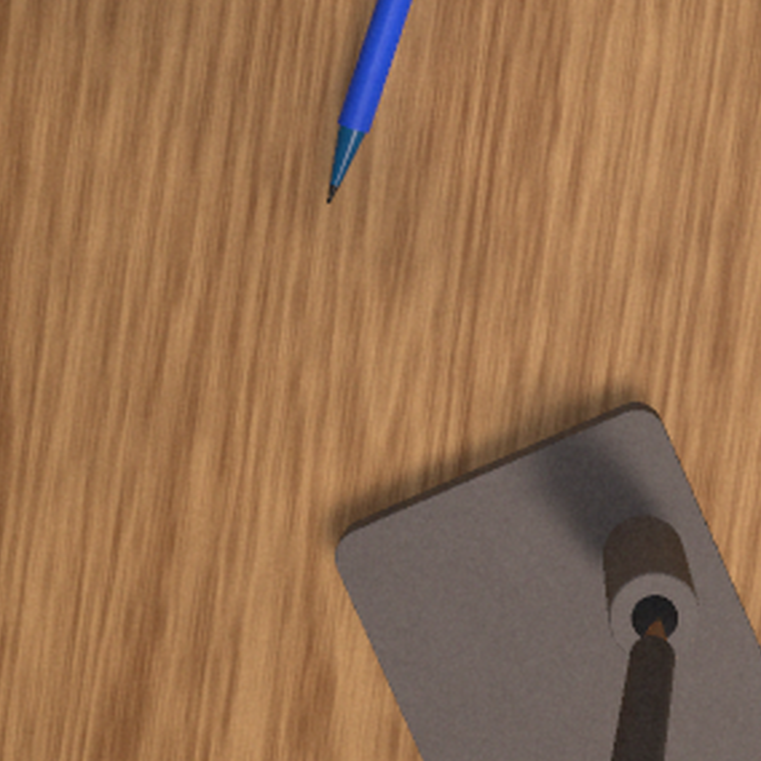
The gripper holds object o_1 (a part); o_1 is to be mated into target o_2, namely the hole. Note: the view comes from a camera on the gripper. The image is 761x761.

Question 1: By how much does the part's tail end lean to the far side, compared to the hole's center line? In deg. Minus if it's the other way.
1

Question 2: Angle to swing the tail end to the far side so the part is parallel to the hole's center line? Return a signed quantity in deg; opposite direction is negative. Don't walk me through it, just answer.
-1

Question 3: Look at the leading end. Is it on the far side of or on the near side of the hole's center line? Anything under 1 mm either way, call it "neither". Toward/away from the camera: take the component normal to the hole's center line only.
Near side

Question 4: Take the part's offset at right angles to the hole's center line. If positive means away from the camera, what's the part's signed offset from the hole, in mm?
-12.4 mm

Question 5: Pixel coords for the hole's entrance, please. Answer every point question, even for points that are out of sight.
[654, 618]

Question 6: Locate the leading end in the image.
[658, 619]

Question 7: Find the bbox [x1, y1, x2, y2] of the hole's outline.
[631, 594, 678, 641]

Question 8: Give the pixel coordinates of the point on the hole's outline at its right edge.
[677, 613]

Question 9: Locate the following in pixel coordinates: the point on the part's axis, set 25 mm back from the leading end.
[649, 681]

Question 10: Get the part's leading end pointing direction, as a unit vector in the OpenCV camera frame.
[0.11, -0.08, 0.99]

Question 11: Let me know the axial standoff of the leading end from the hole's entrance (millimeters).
31.4

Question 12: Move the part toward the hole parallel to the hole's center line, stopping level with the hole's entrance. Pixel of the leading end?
[647, 560]

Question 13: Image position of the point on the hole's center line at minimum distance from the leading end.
[666, 682]

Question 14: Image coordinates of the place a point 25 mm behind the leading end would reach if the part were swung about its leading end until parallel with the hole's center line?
[668, 675]

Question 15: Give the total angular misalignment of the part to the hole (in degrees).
8
